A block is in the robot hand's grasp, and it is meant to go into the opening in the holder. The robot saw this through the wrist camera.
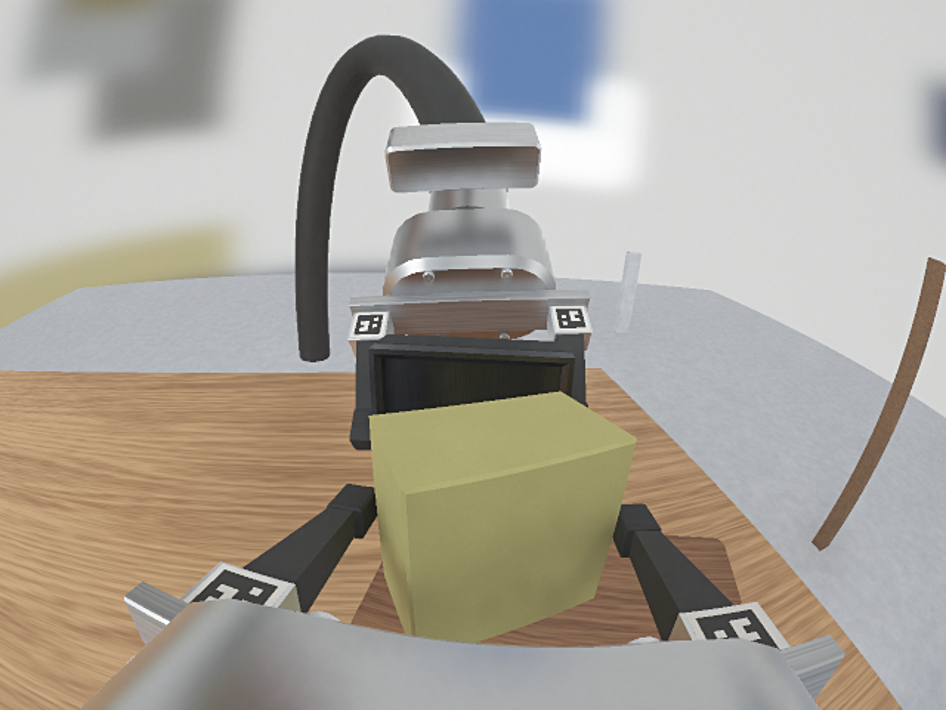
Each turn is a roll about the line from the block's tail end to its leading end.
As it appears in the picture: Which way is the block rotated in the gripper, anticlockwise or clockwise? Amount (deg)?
clockwise, 0.1°

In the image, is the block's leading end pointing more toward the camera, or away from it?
away

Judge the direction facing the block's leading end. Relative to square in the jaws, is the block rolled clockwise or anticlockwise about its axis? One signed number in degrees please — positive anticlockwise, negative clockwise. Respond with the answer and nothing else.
0.1
